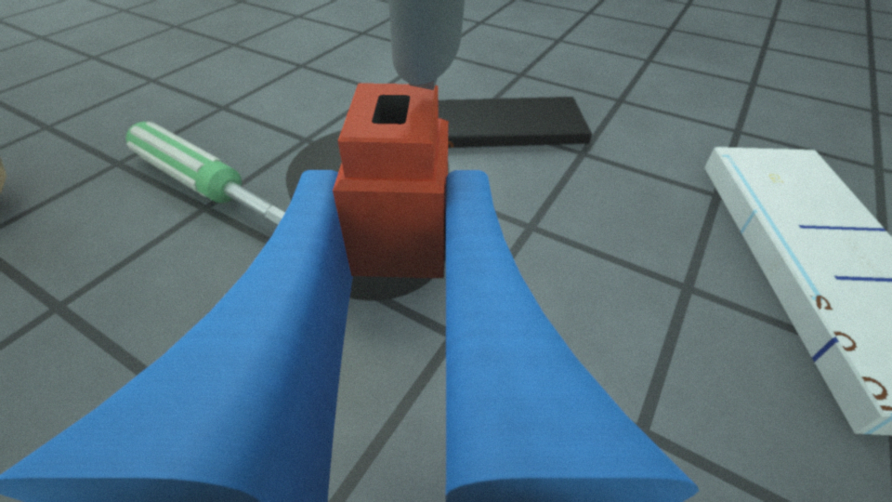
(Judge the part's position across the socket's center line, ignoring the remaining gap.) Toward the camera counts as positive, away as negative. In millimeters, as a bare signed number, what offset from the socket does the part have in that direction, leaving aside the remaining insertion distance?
-4.3

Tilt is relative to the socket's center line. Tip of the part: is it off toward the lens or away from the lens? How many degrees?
Away from the lens, 18°

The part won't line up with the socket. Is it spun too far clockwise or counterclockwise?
It's spun 9° too far clockwise.

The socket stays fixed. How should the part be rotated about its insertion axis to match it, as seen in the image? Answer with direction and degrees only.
counterclockwise 9 degrees

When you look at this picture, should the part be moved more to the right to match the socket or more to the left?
left

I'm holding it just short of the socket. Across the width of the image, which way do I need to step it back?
To the left.

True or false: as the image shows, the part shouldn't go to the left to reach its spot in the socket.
False
